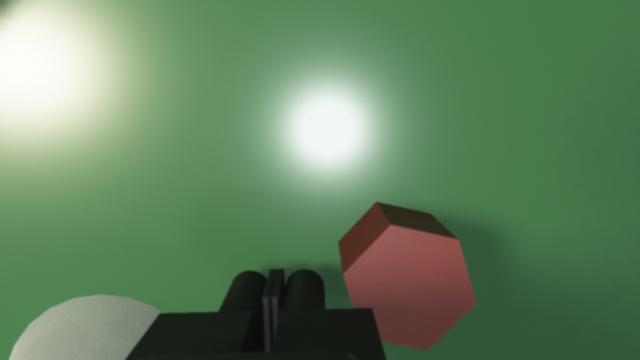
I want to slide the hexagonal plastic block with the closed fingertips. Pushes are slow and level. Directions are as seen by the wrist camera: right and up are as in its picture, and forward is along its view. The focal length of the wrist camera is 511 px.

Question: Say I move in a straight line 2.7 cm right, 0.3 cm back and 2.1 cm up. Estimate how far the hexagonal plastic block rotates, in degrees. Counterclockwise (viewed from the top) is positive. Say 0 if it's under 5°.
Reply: -22

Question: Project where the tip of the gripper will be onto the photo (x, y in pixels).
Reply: [367, 237]

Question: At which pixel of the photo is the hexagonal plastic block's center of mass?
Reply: [400, 269]

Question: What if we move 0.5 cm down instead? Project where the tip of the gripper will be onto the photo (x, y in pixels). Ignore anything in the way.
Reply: [278, 321]

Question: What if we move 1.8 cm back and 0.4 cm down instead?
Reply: [273, 334]
